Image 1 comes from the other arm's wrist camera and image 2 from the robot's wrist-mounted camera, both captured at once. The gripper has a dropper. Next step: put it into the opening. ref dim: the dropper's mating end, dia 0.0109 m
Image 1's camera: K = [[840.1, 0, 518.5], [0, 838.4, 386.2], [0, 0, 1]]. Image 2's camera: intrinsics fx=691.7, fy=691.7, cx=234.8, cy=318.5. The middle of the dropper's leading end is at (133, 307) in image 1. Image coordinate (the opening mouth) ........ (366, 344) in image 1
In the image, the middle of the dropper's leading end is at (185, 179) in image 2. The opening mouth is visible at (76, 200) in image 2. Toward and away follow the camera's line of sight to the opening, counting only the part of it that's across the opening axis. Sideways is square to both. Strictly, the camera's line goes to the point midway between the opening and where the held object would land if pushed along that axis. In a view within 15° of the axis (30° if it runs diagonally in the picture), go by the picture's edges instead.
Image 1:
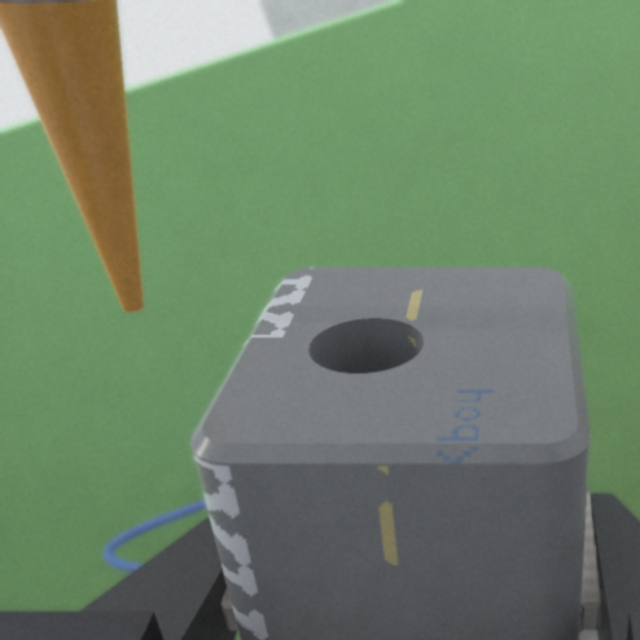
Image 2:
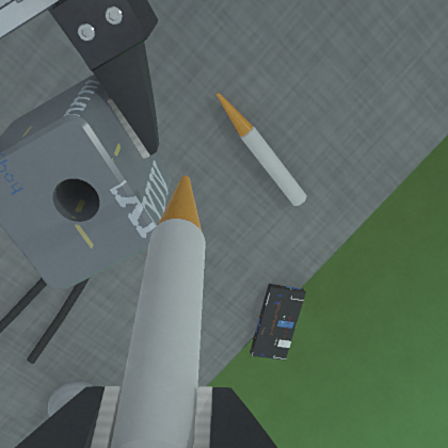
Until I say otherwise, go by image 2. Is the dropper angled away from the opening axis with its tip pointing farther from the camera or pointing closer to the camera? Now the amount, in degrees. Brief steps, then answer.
If it were straight, the dropper would be seen about 23° from end-on
It's seen about 24° from end-on
Its back end leans 24 - 23 = 1° farther from the camera, so its tip points closer to the camera
Final answer: Closer, 1°

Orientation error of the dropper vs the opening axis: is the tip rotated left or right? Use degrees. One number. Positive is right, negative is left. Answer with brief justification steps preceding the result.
Tip at (185, 179)
50 mm back along its center line: (172, 286)
If it were straight, that would be at (168, 280)
The difference has a component of 5.4 px right
At about 5.21 px/mm, that's 5.4 / 5.21 = 1.0 mm
Its back end leans asin(1.0 / 50) = 1° that way, so its tip points left
Final answer: -1

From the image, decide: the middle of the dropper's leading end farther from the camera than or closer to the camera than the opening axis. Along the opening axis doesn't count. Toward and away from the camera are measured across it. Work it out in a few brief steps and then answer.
Image 2: tip at (185, 179), opening at (76, 200)
Image 1: tip at (133, 307), opening at (366, 344)
Let g be the gap along the axis, d the offset away from image 2's camera, and s the offset to the right in image 2
s ≈ 24.2 mm
In image 2 it looks -16.8 mm out along the axis: 0.46 g + 0.88 d - 0.13 s = -16.8
In image 1 it looks 6.7 mm out along the axis: 0.88 g + 0.23 d + 0.42 s = 6.7
Solving: g = 0.1 mm, d = -15.6 mm
Final answer: Closer
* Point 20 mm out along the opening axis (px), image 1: (346, 155)
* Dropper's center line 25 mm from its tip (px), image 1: (74, 77)
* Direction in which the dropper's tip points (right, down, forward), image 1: [0.00, 0.86, 0.51]
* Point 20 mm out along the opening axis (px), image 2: (59, 236)
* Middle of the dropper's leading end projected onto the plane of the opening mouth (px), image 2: (185, 179)
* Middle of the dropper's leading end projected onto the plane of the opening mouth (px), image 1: (134, 309)
